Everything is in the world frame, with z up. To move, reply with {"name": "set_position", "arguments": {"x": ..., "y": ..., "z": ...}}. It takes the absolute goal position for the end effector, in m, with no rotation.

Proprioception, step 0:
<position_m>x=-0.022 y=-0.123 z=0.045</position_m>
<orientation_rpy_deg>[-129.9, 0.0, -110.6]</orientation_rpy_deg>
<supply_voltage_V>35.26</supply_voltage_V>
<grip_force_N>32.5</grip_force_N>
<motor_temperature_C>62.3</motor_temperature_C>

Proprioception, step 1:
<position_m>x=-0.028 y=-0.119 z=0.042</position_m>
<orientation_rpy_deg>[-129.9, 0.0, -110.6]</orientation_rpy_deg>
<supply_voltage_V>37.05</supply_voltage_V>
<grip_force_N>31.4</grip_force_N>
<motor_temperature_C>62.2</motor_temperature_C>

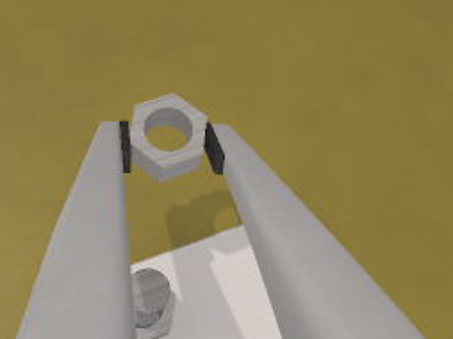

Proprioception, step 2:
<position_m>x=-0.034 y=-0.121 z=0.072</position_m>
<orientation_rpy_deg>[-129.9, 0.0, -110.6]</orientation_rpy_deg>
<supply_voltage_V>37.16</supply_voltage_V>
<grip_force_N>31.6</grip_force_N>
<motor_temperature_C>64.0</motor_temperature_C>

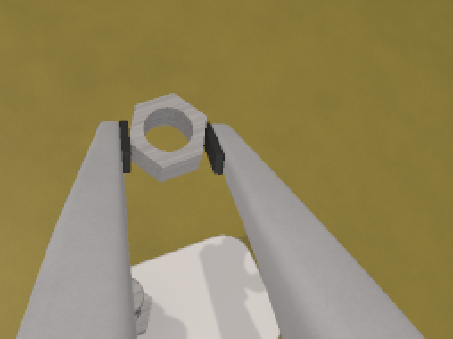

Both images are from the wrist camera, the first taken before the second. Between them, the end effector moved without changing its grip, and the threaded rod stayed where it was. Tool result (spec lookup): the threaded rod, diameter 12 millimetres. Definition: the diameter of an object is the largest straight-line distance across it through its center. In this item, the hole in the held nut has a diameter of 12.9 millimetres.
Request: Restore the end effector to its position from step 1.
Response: {"name": "set_position", "arguments": {"x": -0.028, "y": -0.119, "z": 0.042}}
